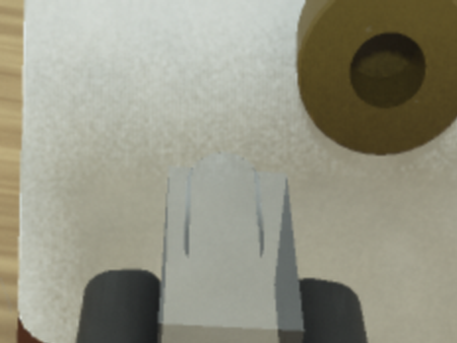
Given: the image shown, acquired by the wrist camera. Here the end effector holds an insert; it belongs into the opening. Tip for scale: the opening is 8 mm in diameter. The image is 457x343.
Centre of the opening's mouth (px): [387, 71]
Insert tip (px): [223, 185]
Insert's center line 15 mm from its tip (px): [224, 264]
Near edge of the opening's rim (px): [388, 32]
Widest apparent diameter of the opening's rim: 79 px
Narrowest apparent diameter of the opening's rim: 73 px
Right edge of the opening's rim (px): [425, 68]
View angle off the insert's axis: 28 degrees
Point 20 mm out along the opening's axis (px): [403, 155]
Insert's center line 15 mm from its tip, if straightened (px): [215, 261]
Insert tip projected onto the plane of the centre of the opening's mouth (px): [228, 133]
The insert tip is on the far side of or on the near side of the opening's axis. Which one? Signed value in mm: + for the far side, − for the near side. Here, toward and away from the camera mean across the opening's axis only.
+5.8
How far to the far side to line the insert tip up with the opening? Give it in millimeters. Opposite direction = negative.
-5.8
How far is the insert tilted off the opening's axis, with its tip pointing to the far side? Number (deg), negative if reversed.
-1
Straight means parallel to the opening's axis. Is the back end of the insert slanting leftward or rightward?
It slants rightward.
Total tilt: 3 degrees
